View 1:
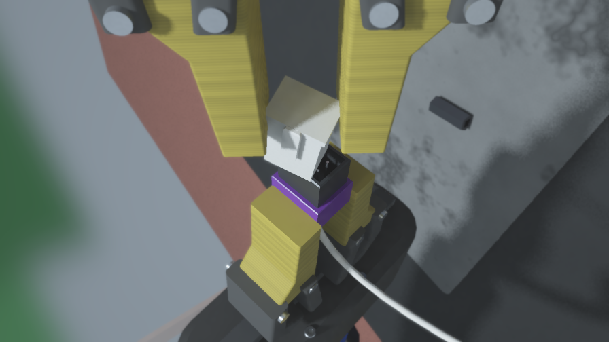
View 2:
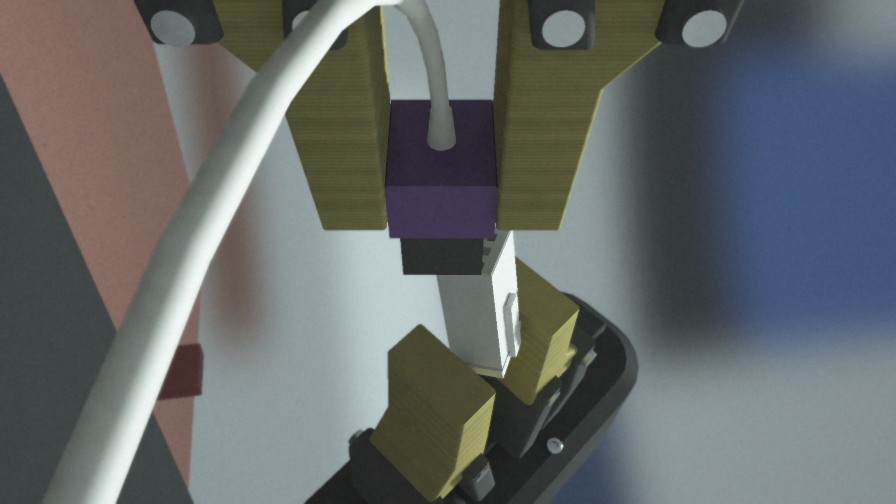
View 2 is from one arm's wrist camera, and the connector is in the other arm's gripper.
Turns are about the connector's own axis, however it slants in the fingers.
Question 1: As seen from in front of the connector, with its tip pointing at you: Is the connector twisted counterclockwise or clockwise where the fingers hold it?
Counterclockwise
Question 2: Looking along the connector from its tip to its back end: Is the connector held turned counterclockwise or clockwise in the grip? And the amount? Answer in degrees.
Counterclockwise, 27 degrees
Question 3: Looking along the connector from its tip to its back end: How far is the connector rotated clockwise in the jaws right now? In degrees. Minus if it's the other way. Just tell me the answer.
-27
